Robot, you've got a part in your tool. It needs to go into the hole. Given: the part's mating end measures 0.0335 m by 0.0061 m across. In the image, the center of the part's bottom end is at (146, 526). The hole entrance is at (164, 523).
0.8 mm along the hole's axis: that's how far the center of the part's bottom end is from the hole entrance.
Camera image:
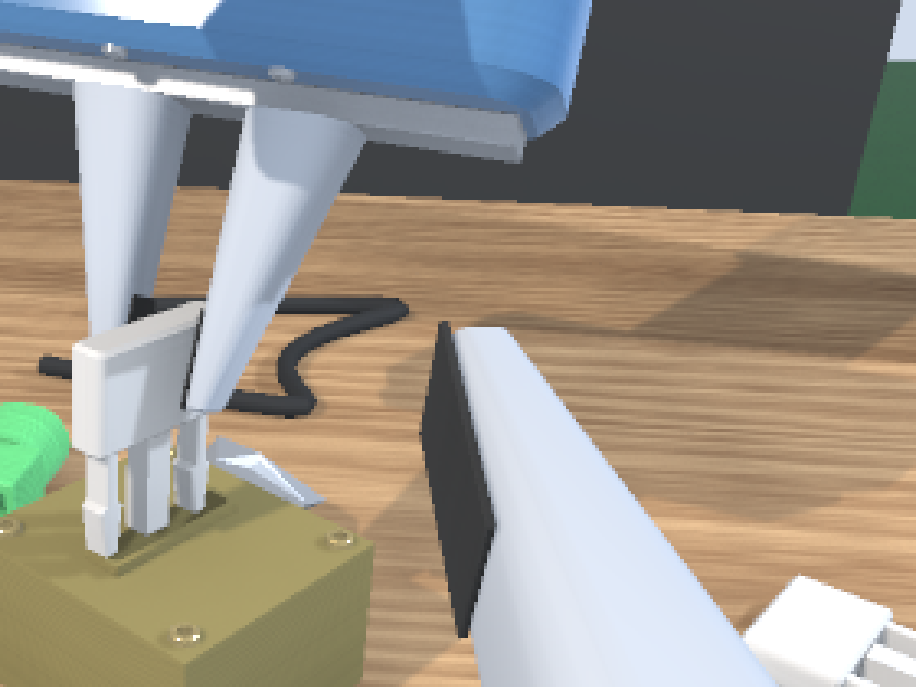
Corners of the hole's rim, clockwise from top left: (93, 548), (207, 488), (230, 500), (117, 561)
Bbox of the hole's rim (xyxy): [93, 488, 230, 561]
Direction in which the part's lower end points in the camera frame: [-0.03, 0.91, 0.41]
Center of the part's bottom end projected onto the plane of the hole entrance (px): (146, 529)
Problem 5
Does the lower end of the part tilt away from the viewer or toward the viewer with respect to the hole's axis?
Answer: Toward
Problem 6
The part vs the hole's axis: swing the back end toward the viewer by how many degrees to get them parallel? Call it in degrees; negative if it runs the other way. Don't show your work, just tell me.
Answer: +2
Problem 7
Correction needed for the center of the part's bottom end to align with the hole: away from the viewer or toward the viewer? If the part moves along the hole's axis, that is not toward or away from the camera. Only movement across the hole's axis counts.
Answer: Away
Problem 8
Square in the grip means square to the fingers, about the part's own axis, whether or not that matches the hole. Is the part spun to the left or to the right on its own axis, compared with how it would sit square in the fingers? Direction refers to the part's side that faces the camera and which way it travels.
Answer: Left
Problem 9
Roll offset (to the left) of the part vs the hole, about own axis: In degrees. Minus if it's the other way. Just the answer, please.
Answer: -2
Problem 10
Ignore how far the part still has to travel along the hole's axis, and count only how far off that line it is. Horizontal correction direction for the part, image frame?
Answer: right
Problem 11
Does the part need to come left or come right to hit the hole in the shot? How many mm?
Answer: Right, 4 mm
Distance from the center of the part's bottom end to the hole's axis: 4 mm
